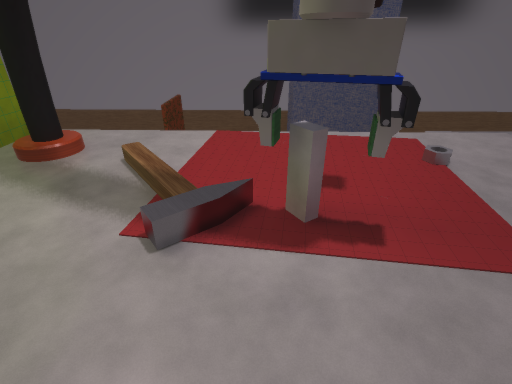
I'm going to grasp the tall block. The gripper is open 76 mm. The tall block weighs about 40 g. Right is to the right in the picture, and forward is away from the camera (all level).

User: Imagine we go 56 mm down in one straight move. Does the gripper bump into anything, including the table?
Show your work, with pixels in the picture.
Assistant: Path of the gripper's tip: (320, 146) to (314, 203)
Height above the table: 73 mm to 17 mm
After 38 mm, the body of the gripper hits the tall block at (319, 125).
Answer: Yes
